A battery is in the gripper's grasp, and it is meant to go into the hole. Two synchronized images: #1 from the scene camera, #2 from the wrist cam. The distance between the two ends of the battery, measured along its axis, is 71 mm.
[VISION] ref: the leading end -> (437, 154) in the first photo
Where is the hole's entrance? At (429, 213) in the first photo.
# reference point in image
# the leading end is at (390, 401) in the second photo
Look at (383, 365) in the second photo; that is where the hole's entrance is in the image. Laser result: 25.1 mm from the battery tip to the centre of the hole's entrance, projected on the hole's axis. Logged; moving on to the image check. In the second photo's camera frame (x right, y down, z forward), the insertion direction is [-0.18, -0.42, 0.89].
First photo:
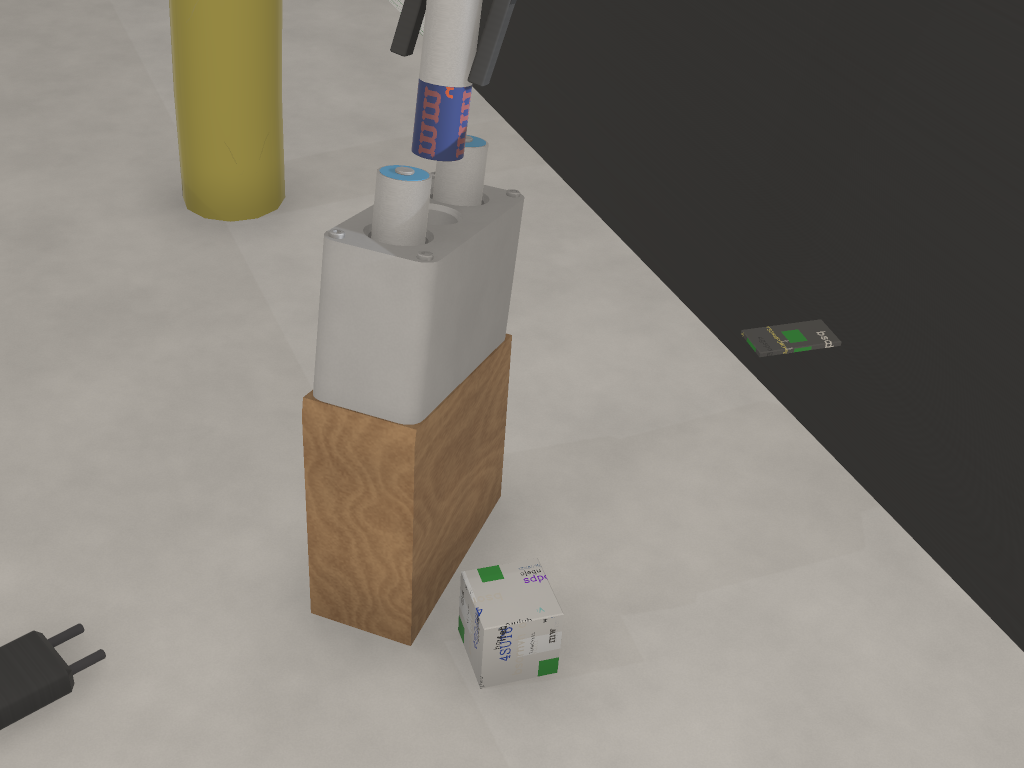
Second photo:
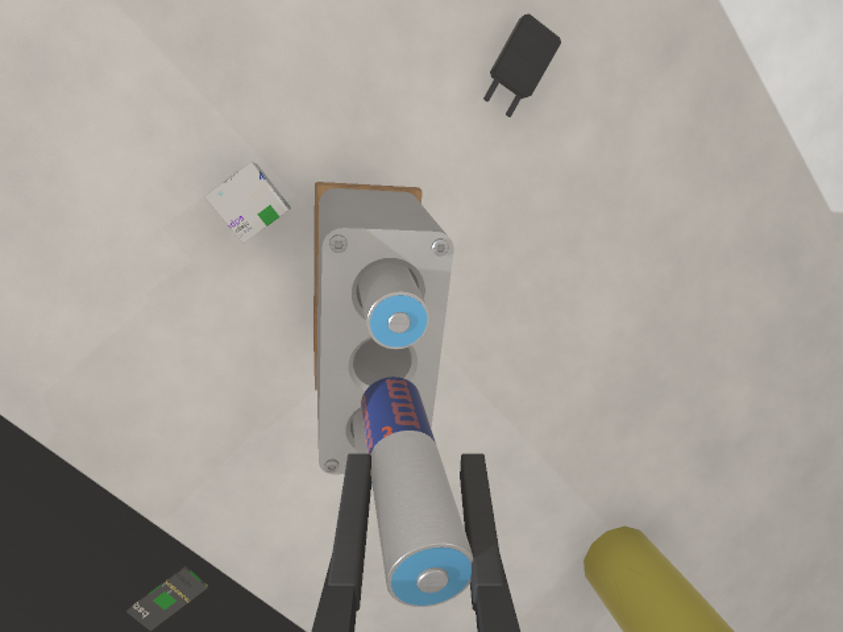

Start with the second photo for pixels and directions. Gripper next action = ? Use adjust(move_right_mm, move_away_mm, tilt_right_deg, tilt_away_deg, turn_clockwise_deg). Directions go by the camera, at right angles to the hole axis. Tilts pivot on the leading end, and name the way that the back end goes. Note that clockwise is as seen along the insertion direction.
adjust(0.6, 0.1, 0, 0, 0)

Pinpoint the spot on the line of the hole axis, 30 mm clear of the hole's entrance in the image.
(394, 409)

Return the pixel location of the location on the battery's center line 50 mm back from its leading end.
(416, 510)

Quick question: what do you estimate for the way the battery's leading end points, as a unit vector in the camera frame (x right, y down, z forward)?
[-0.18, -0.42, 0.89]

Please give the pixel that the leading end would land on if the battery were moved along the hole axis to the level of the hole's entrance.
(381, 365)

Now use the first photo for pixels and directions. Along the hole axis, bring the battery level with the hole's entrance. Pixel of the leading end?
(431, 213)
